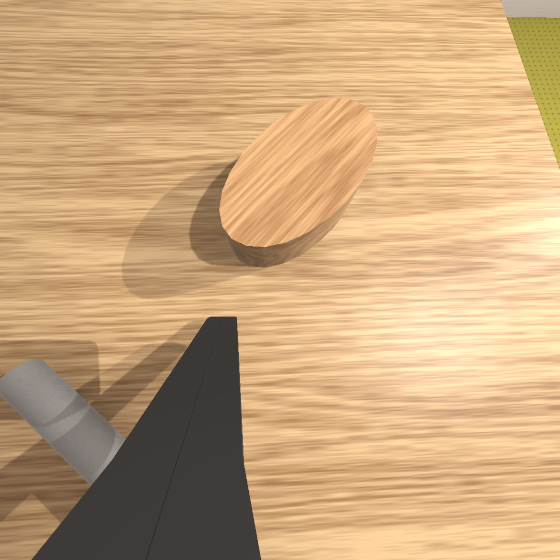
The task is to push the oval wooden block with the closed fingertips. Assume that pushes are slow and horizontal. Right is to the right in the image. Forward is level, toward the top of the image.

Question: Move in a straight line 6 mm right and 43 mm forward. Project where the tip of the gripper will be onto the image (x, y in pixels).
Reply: (239, 233)

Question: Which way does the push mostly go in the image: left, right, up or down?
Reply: up

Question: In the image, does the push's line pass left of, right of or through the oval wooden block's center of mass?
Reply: Left of it

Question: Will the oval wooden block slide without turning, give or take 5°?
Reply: No.
